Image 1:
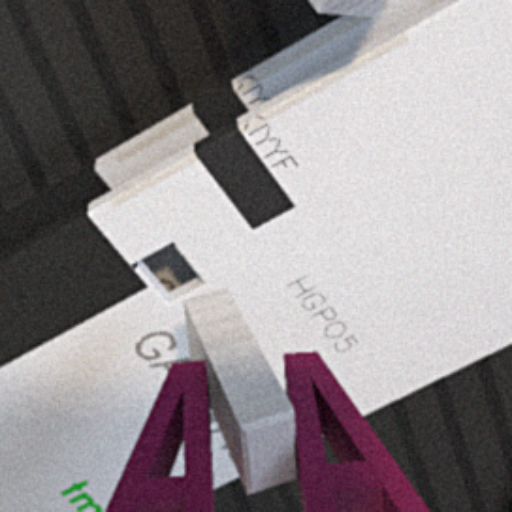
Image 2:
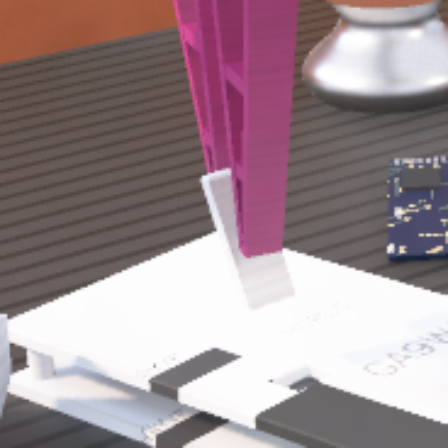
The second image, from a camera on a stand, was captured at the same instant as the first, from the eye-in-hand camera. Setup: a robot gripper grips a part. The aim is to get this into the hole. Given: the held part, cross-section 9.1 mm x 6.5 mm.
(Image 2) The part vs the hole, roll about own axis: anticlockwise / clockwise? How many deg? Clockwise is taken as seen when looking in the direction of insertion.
Clockwise, 28.5°
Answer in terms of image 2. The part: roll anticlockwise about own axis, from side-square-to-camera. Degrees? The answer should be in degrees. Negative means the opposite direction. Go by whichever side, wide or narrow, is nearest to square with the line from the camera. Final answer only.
11.5
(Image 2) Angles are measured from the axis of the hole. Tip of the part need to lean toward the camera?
No
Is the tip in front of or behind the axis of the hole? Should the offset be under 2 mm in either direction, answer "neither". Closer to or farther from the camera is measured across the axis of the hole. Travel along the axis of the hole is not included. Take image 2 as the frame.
Behind
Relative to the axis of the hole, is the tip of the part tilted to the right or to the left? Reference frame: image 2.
Right
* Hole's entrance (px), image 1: [170, 275]
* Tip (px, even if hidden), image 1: [207, 320]
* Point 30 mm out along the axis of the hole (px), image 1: [168, 444]
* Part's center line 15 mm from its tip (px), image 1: [240, 390]
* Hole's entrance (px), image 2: [302, 376]
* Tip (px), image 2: [269, 302]
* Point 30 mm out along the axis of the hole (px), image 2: [290, 228]
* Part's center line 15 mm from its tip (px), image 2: [245, 226]
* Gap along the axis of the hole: 13.8 mm
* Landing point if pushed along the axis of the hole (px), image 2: [275, 368]
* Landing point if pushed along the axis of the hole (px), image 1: [204, 254]
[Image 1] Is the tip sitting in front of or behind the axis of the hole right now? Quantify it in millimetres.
In front, 4.0 mm
